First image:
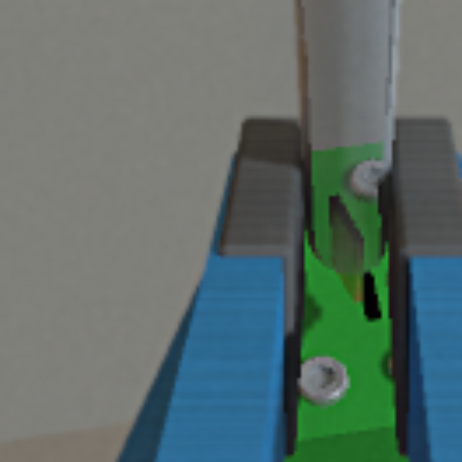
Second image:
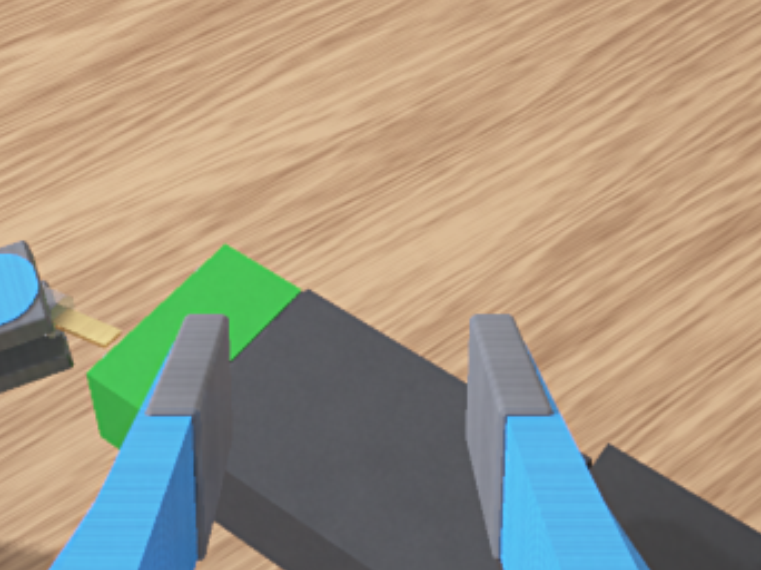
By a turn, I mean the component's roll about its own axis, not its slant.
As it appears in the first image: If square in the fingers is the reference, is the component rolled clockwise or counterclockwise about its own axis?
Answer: counterclockwise
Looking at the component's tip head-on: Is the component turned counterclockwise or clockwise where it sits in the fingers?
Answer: clockwise
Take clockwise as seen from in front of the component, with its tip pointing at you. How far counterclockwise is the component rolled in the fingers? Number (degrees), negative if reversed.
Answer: -27
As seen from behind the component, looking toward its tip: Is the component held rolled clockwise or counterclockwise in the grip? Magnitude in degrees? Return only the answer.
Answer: counterclockwise, 27°
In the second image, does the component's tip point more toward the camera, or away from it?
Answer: toward
